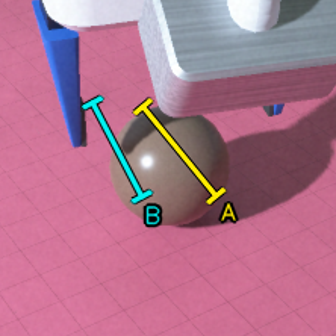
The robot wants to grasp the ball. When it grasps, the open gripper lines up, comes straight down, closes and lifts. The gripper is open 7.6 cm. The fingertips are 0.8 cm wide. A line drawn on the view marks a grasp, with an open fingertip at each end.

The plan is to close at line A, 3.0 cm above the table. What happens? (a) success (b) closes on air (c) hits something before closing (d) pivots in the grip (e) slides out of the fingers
a
